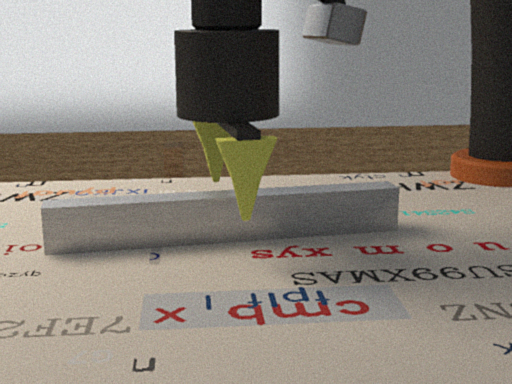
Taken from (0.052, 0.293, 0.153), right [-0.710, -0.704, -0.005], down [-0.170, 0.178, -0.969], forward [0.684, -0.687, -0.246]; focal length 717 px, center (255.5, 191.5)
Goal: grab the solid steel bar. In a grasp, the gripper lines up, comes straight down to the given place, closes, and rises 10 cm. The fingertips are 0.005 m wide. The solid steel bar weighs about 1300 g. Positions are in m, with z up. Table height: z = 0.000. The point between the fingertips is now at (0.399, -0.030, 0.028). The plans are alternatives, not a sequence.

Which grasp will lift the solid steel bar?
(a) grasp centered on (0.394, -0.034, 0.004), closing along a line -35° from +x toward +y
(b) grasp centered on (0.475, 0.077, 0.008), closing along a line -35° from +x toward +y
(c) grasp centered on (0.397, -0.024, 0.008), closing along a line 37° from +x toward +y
(a)

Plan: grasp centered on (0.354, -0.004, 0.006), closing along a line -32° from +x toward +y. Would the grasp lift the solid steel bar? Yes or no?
No

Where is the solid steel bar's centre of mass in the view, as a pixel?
(226, 216)

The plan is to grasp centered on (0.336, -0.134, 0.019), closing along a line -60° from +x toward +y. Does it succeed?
No

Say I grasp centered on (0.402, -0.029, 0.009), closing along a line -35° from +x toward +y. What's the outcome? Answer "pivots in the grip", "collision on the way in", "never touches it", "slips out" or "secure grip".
secure grip

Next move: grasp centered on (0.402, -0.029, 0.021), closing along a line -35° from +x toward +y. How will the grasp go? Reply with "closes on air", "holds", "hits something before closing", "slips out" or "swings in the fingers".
holds

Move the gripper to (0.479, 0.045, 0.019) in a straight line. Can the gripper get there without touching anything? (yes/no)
yes

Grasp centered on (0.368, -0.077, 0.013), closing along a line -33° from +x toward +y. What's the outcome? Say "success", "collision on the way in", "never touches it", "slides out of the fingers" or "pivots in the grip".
pivots in the grip

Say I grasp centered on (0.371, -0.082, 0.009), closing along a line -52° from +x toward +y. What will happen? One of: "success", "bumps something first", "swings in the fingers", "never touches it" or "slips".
swings in the fingers

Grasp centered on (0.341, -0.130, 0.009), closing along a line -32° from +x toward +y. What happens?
It swings in the fingers, since they grip too far from its center of mass.
